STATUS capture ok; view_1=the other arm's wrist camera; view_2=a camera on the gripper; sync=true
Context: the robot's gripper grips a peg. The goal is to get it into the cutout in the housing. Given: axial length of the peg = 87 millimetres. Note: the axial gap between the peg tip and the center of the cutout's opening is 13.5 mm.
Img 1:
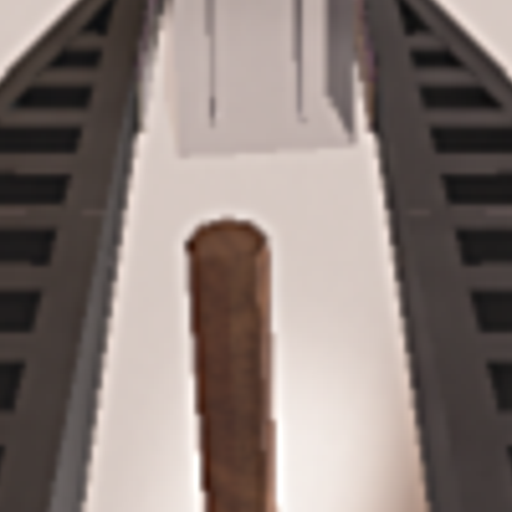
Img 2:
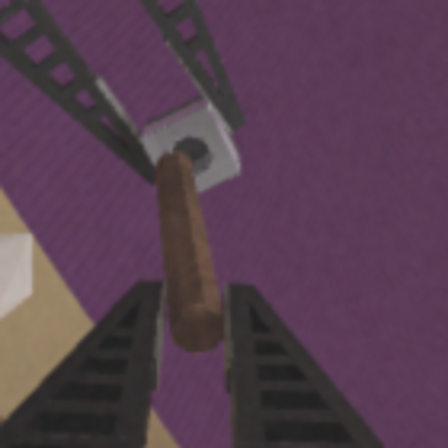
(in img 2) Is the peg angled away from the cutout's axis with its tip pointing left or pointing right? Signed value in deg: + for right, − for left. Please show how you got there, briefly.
Tip at (173, 168)
50 mm back along its center line: (185, 244)
If it were straight, that would be at (163, 221)
The difference has a component of 21.4 px right
At about 4.94 px/mm, that's 21.4 / 4.94 = 4.3 mm
Its rear end leans asin(4.3 / 50) = 5° that way, so its tip points left
So: -5
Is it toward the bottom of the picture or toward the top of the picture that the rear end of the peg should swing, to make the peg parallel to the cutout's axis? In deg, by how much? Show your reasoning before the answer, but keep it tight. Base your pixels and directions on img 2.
Tip at (173, 168)
50 mm back along its center line: (185, 244)
If it were straight, that would be at (163, 221)
The difference has a component of 23.9 px toward the bottom of the picture
At about 4.75 px/mm, that's 23.9 / 4.75 = 5.0 mm
Its rear end leans asin(5.0 / 50) = 6° that way, so its tip points toward the top of the picture
So: 6° up
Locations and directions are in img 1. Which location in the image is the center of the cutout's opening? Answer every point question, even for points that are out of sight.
(255, 123)
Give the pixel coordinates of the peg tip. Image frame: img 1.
(227, 236)
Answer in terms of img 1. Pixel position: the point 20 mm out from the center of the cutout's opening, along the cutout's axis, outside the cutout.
(258, 279)
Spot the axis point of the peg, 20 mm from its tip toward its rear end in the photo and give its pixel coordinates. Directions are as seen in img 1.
(233, 372)
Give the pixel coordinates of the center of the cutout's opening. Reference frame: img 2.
(190, 155)
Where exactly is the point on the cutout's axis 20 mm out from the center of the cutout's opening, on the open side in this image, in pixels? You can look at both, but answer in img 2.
(188, 172)
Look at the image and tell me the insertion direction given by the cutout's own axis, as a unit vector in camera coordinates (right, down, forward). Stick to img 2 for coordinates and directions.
[0.04, -0.32, 0.95]
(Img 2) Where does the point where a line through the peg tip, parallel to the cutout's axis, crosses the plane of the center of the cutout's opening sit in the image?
(175, 157)
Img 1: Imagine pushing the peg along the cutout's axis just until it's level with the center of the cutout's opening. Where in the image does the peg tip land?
(224, 129)
